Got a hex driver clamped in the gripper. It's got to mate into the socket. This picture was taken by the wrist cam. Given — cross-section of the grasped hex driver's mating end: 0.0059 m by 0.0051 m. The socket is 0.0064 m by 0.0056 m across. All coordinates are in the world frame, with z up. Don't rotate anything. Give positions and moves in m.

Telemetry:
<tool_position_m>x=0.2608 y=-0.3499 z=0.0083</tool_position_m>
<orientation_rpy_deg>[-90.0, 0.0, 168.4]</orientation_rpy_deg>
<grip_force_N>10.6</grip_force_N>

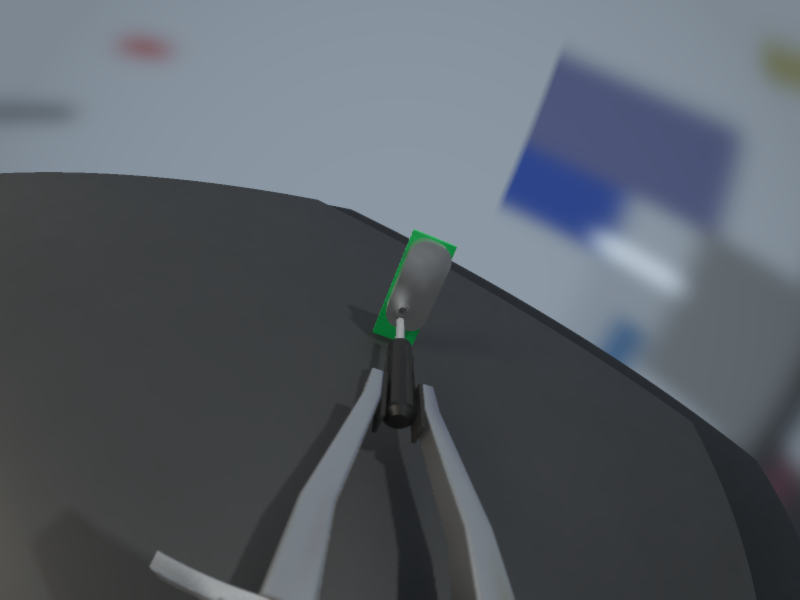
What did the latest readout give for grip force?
10.6 N
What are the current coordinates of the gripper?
x=0.2608 y=-0.3499 z=0.0083
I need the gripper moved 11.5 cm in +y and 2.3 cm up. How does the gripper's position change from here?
x=0.0000 y=0.1150 z=0.0230
